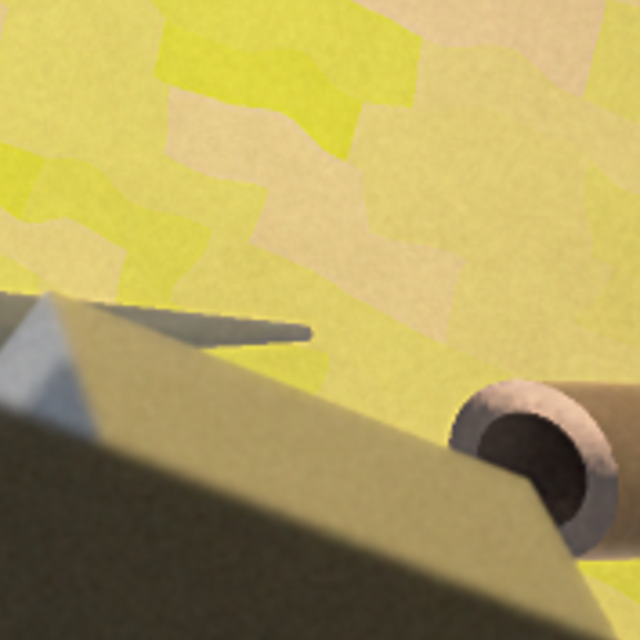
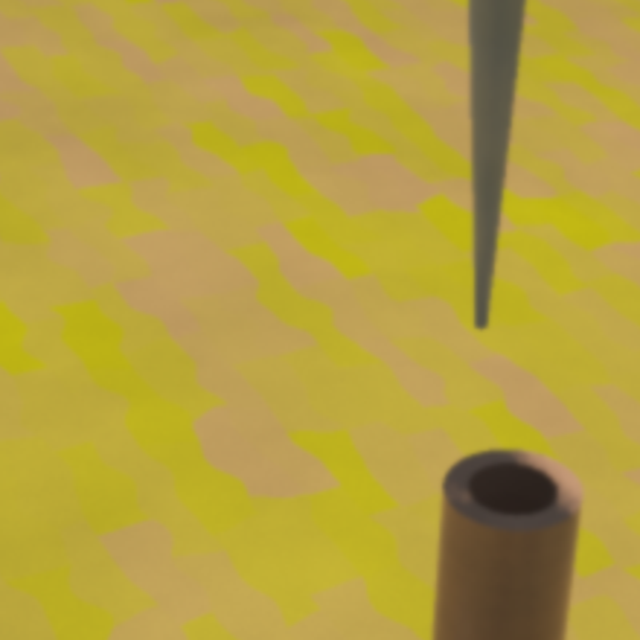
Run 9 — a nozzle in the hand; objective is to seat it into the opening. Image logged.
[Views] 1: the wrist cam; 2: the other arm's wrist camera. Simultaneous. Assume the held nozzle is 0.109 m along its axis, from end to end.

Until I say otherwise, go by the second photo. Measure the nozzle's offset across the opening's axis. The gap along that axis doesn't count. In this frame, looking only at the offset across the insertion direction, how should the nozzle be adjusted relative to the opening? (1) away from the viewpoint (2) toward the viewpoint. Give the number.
2
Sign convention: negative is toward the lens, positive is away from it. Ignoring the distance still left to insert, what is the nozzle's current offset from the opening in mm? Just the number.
12.8
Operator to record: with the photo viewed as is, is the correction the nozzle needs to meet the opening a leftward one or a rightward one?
Rightward
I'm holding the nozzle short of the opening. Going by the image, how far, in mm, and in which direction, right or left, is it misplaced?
3.9 mm, left
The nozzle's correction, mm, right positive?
3.9 mm
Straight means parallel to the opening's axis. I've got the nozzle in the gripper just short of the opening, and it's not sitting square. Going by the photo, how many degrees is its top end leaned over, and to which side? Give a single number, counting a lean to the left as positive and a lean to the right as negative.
2°
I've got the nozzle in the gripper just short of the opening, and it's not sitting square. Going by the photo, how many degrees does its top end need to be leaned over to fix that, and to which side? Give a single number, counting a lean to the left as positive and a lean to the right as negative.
-2°
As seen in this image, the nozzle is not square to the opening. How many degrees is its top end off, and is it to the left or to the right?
2 degrees, to the left
